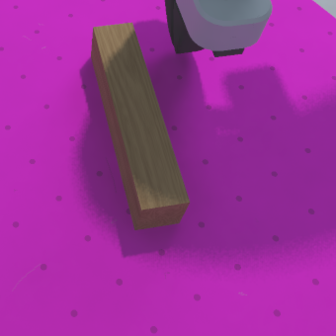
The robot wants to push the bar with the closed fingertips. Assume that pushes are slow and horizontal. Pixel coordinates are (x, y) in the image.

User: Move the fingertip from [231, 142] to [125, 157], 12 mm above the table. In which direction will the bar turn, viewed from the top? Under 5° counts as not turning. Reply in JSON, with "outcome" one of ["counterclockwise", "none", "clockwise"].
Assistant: {"outcome": "clockwise"}
